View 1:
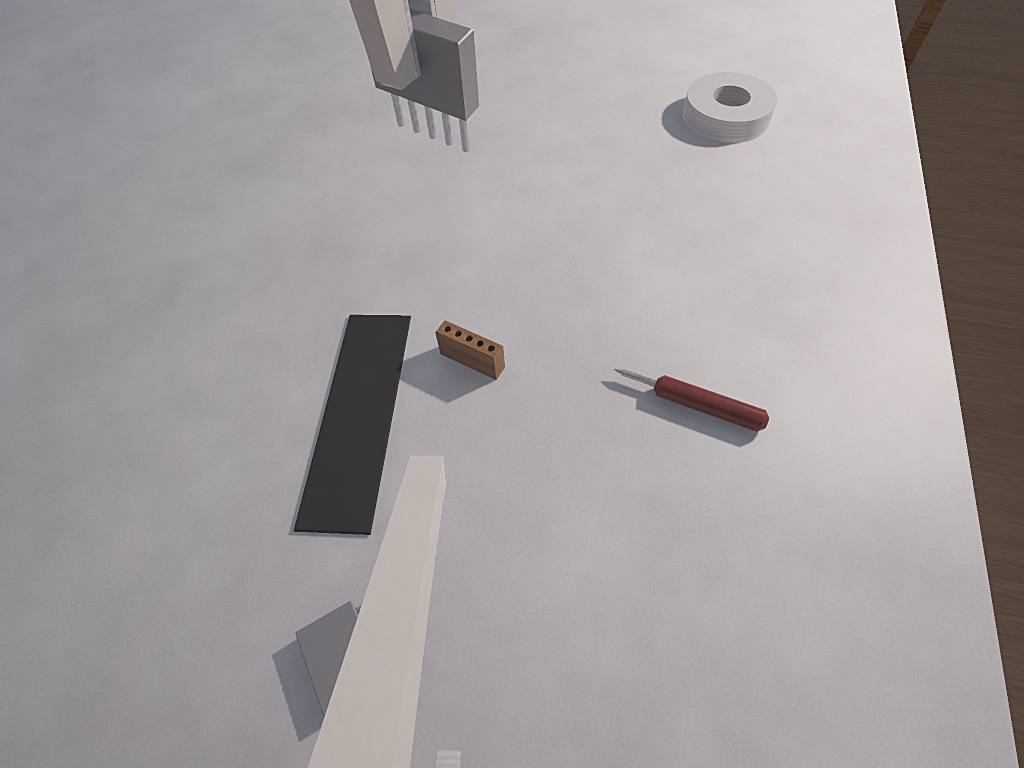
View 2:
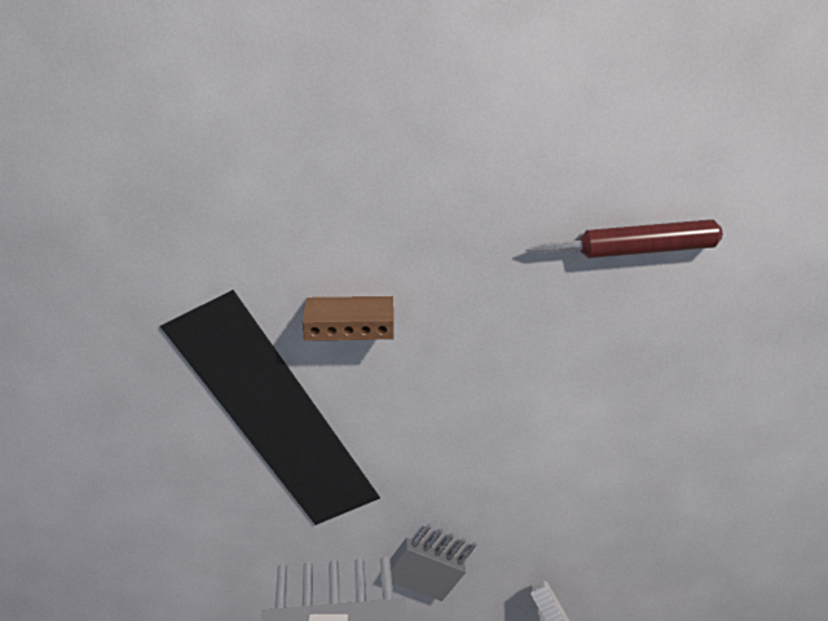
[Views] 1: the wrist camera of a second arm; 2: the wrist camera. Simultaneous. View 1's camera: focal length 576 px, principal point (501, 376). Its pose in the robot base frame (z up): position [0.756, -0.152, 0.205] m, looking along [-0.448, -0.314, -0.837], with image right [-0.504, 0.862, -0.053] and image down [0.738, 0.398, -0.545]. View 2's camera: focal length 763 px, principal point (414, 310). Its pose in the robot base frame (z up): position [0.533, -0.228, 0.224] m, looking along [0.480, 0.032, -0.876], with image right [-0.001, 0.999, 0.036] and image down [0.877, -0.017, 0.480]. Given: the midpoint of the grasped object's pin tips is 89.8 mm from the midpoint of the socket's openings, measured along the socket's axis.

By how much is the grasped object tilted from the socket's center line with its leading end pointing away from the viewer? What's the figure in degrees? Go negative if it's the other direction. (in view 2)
-3

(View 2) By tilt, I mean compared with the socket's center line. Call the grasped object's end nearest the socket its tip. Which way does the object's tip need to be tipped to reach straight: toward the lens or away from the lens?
Away from the lens, by 3°.

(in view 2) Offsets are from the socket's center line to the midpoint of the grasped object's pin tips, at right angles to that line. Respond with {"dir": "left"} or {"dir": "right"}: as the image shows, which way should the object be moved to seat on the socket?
{"dir": "left"}

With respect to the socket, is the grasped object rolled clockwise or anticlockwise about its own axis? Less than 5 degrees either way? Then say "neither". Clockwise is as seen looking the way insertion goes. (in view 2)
neither

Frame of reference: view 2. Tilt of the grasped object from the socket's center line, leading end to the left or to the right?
Left

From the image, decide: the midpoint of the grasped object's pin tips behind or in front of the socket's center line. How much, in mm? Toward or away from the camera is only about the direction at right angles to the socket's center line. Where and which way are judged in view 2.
1.3 mm behind
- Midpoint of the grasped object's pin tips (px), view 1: (433, 136)
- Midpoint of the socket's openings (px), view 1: (468, 338)
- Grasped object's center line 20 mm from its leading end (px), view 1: (421, 64)
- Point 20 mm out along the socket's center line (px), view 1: (463, 305)
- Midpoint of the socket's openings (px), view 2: (348, 330)
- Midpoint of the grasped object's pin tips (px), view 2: (333, 563)
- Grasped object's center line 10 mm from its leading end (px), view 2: (334, 606)
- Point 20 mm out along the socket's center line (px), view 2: (345, 367)
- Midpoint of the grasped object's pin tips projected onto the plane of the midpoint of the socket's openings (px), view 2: (350, 334)
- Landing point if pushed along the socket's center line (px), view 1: (468, 341)

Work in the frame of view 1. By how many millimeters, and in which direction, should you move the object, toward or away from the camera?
1.4 mm away from the camera

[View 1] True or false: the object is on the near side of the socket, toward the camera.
True
